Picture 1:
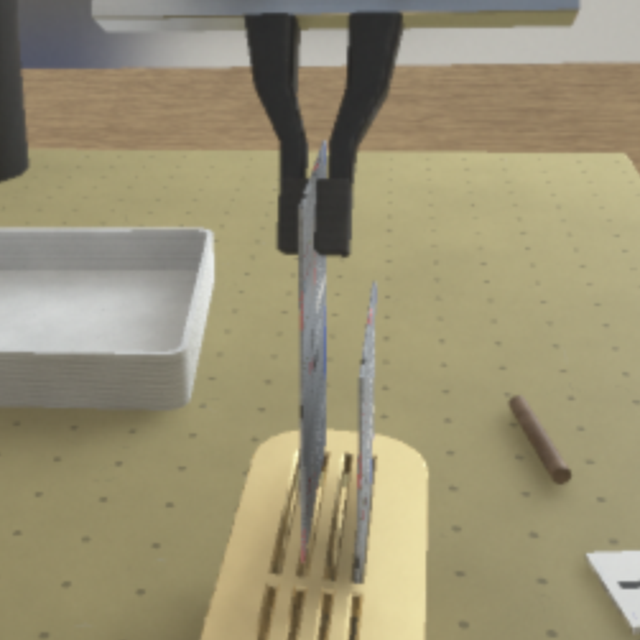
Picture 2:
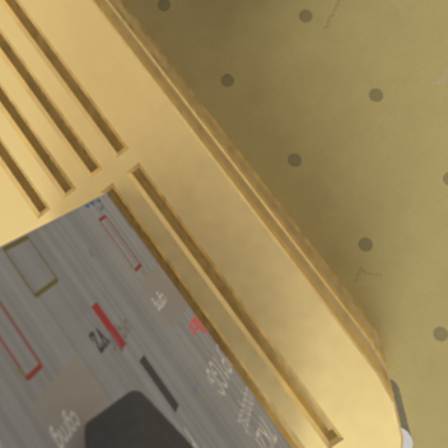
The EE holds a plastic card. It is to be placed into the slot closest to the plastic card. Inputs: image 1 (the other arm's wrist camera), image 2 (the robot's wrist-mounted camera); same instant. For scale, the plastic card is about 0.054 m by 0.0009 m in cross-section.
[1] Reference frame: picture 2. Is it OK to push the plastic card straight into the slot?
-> Yes. It's lined up and straight, so slide it straight in.
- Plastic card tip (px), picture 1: (314, 498)
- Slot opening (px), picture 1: (314, 508)
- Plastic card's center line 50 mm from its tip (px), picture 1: (314, 316)
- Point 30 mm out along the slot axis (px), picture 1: (314, 402)
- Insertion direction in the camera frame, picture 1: [0.06, 0.94, 0.34]
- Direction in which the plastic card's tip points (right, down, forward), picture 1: [0.06, 0.94, 0.33]
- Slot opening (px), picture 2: (201, 320)
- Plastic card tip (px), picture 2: (199, 323)
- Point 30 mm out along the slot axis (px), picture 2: (175, 368)
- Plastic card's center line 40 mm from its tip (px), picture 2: (162, 397)
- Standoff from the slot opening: 2.9 mm
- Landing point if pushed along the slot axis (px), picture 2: (201, 319)
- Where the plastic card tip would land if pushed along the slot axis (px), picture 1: (314, 508)
